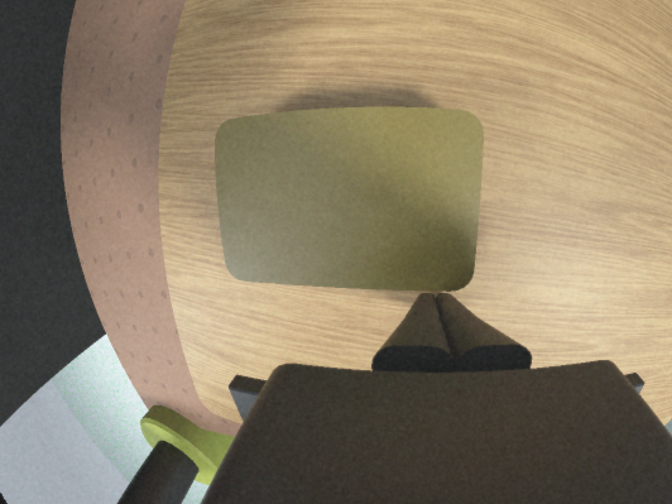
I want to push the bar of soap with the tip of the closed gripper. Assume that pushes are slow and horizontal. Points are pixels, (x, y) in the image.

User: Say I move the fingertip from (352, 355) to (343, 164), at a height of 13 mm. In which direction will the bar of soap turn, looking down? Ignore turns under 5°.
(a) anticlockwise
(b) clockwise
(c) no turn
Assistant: c
